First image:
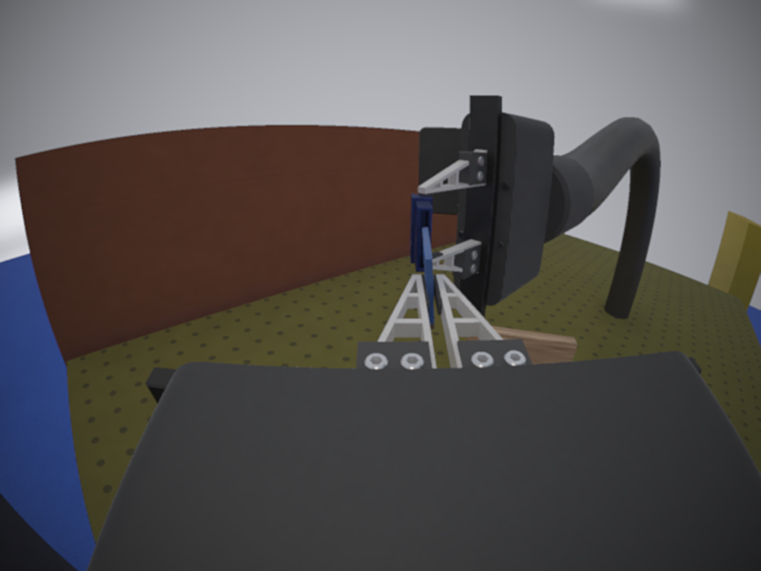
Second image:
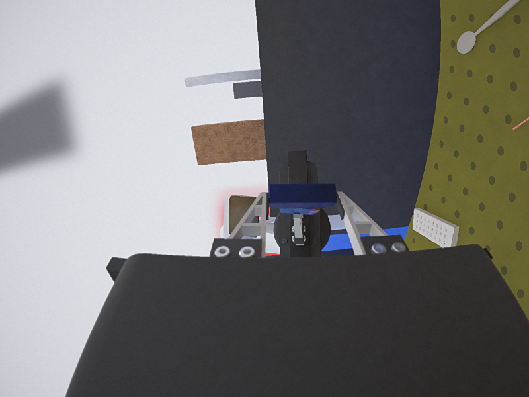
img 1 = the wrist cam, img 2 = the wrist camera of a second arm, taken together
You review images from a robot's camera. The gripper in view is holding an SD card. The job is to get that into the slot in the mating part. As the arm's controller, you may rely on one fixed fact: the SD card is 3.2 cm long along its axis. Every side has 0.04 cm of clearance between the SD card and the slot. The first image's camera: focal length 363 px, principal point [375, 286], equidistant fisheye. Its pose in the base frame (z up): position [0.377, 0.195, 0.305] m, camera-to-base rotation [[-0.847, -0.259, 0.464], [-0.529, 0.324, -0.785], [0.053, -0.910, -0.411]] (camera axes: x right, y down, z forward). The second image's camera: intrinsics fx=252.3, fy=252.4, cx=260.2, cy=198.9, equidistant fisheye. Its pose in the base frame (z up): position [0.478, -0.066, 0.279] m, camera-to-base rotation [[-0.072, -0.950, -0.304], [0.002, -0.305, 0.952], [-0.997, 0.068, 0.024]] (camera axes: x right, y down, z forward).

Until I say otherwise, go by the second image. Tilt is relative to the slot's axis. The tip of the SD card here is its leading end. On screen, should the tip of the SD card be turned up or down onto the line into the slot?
up
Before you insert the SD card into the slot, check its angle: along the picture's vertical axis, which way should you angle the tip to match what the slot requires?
Up
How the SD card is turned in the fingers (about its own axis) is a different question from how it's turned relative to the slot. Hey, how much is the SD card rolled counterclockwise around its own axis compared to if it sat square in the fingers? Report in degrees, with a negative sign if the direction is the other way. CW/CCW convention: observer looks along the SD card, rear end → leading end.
5
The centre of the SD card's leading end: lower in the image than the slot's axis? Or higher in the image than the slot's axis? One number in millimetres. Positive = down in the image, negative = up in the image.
0
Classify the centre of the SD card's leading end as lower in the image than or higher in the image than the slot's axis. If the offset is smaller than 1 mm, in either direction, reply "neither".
neither
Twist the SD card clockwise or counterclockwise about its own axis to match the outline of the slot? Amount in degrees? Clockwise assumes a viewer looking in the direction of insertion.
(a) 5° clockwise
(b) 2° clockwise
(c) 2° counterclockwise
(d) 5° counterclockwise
a
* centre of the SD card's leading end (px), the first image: [426, 257]
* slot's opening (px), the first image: [424, 241]
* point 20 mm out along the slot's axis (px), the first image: [428, 257]
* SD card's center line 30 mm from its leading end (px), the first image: [429, 293]
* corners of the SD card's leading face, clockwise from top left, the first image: [422, 227], [427, 227], [430, 285], [425, 286]
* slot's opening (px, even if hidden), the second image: [297, 203]
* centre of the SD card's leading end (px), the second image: [300, 207]
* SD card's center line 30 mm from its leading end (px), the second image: [296, 212]
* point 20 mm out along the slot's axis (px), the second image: [294, 209]
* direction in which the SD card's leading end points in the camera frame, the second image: [-0.07, -0.15, -0.99]
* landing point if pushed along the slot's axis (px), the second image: [303, 203]
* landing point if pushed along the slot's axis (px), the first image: [423, 247]
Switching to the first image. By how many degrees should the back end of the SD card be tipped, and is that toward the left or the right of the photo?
3°, toward the right.
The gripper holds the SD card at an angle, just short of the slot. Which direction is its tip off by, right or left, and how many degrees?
Right, 3 degrees
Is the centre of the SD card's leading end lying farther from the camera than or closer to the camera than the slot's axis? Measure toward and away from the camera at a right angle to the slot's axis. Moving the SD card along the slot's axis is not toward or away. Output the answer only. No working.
farther
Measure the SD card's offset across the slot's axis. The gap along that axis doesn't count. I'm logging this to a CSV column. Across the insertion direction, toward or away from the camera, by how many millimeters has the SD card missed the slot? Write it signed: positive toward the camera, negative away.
-3
